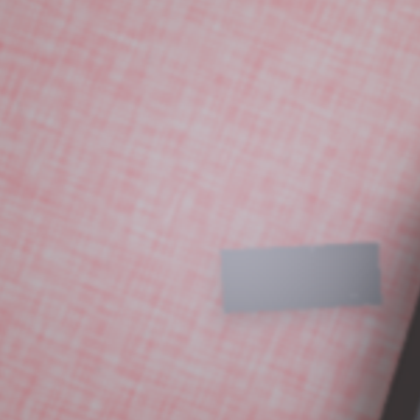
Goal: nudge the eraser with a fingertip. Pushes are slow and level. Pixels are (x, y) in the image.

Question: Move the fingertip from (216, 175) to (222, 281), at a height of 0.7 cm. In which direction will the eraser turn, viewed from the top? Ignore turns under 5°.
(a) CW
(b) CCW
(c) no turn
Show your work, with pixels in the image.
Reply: In the image, it goes mostly down.
The center of mass is at (299, 276).
The push's line passes left of the center of mass.
Pushing down, left of the center of mass, turns it counterclockwise.
Answer: b
